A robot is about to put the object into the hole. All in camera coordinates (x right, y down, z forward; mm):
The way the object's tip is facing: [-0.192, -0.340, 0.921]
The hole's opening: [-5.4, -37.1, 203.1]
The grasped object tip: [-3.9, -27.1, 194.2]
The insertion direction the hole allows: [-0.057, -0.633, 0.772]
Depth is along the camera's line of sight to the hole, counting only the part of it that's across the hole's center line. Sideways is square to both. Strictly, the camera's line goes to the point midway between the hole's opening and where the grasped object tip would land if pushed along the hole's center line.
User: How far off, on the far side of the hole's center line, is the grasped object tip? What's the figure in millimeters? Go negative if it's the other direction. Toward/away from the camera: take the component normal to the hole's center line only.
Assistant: 2.1
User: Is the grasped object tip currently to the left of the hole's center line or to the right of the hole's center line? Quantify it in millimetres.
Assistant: 0.7 mm right
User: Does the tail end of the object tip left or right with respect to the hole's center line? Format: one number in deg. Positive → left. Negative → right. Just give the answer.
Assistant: -9
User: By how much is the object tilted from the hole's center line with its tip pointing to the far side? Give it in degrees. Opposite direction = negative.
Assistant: 18
